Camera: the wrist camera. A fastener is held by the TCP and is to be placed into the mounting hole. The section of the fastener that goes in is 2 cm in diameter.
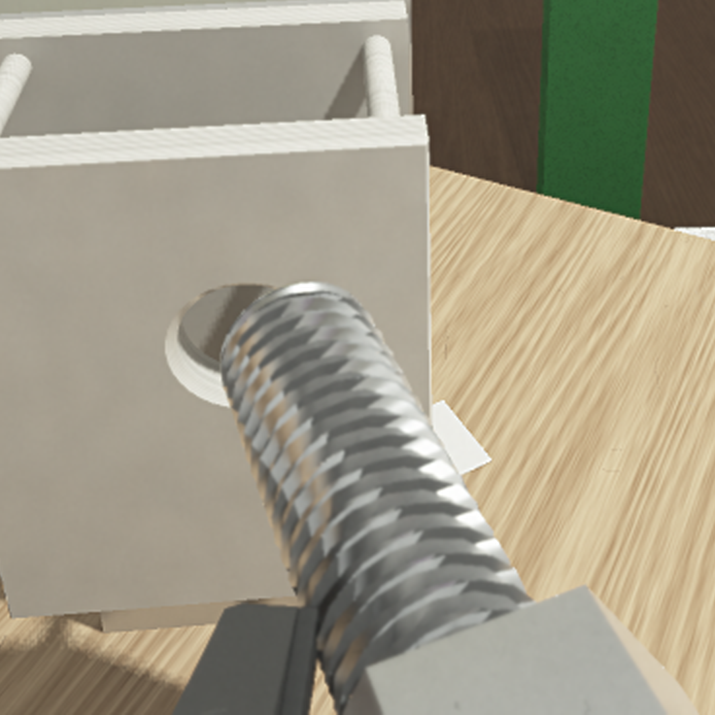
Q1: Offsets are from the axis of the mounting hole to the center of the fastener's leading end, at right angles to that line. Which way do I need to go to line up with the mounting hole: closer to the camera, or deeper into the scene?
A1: Deeper into the scene.
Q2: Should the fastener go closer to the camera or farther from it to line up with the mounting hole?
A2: Farther
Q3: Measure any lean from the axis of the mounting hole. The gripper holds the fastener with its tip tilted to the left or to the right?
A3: The tip is tilted to the left.
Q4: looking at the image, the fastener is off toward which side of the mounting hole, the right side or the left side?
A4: the right side
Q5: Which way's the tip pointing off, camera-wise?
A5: Away from the camera.
